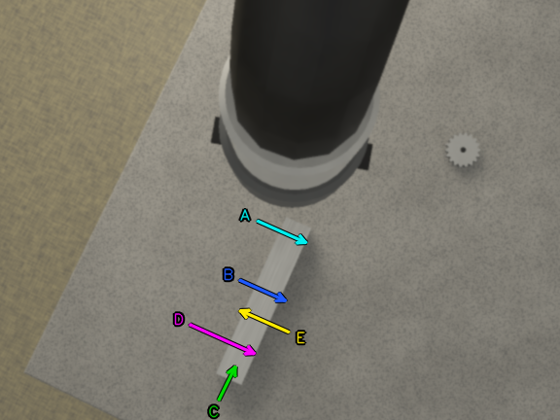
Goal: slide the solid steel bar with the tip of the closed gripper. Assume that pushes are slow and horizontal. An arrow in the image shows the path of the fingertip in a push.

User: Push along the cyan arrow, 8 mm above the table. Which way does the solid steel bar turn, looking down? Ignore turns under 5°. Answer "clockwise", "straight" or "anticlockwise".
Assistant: clockwise
